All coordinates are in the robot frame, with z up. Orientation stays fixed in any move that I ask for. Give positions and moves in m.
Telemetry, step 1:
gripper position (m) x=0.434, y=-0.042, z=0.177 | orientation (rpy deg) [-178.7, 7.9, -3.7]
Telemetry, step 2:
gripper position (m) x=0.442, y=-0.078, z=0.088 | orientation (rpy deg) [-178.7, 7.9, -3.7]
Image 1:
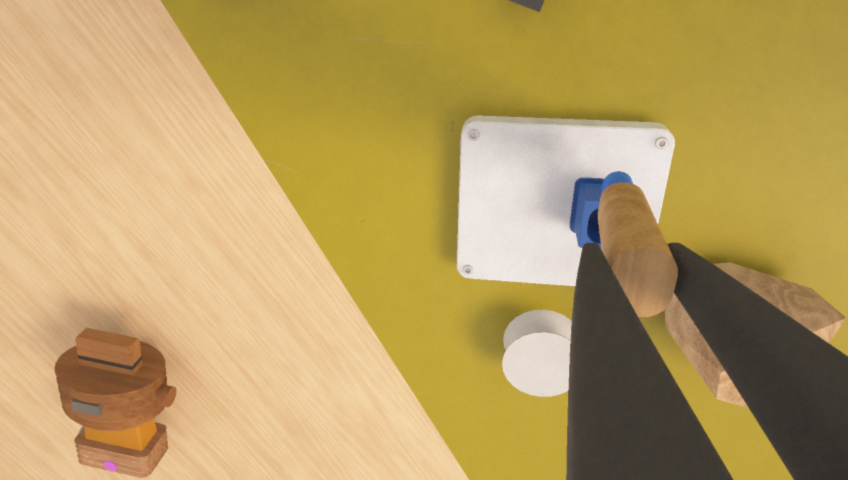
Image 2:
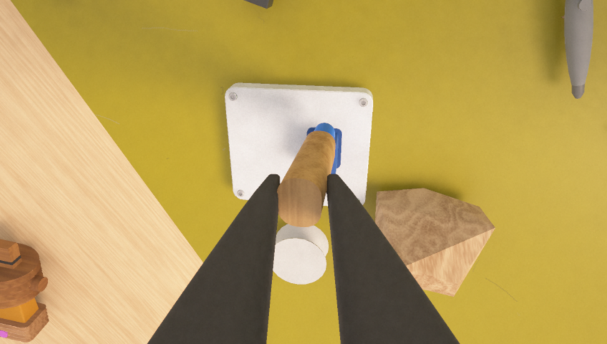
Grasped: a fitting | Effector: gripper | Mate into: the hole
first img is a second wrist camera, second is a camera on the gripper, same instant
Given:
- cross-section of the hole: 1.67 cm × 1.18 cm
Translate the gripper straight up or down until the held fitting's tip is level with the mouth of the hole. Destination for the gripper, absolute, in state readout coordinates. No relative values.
x=0.442, y=-0.078, z=0.084
